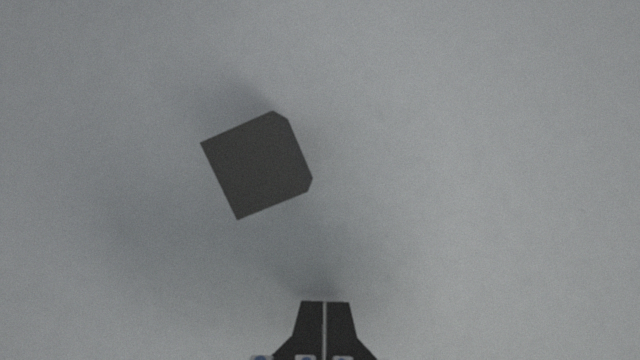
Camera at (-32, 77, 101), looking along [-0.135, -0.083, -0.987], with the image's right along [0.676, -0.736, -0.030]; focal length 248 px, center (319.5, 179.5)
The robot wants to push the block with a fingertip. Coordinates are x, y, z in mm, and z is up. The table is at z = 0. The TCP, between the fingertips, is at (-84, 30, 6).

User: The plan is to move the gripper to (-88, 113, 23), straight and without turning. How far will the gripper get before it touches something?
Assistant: All the way

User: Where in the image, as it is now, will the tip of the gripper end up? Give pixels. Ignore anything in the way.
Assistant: (131, 191)

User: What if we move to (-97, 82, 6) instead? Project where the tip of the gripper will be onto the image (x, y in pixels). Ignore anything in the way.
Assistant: (211, 249)

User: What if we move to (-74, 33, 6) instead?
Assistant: (337, 288)
